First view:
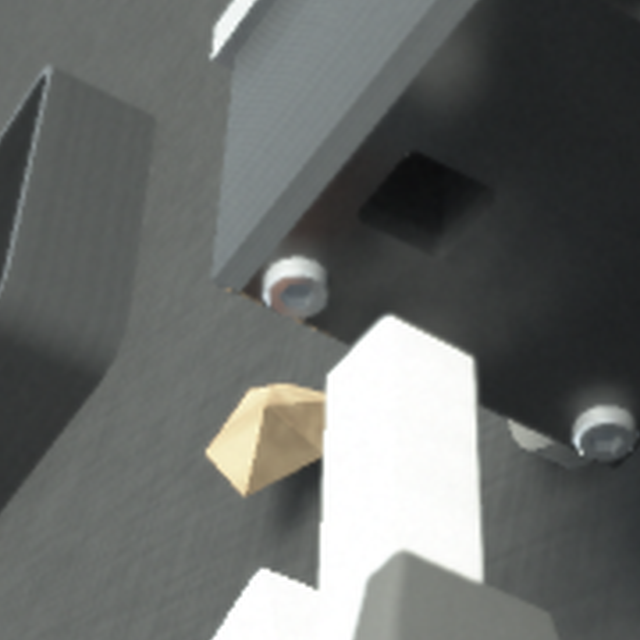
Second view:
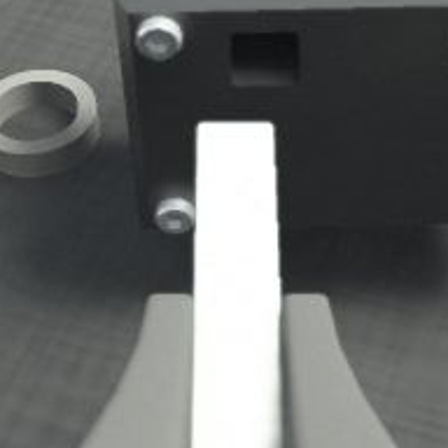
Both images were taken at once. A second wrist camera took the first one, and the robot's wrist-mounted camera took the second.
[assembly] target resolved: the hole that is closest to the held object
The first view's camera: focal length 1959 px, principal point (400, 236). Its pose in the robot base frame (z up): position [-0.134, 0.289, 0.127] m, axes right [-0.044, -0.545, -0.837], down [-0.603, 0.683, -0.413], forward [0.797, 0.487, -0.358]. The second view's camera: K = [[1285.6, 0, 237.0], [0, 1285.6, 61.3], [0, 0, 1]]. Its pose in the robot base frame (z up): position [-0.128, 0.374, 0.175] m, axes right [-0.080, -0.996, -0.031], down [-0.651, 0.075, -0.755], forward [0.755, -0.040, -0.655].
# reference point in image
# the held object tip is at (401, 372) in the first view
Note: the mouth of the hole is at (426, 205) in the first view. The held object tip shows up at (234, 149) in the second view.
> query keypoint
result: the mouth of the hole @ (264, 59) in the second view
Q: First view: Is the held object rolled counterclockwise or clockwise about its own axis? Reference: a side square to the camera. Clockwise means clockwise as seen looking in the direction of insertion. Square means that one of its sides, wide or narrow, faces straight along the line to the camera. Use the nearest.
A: clockwise

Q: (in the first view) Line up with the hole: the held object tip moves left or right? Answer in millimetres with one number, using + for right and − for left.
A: 2

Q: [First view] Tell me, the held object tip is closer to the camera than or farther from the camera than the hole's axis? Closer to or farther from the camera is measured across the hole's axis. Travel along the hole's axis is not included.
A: farther

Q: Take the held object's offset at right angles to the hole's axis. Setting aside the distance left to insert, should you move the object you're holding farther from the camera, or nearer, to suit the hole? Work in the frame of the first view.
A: Nearer
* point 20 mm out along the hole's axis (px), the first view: (429, 379)
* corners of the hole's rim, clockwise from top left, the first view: (411, 147), (501, 193), (441, 261), (352, 217)
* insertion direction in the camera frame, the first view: [0.00, -0.66, 0.76]
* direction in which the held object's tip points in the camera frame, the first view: [0.00, -0.65, 0.76]
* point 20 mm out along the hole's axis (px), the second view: (267, 173)
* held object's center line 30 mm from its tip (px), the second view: (237, 363)
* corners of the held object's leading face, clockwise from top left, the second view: (197, 123), (272, 123), (270, 175), (198, 175)
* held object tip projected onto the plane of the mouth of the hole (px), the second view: (235, 59)
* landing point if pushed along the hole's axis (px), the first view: (401, 234)
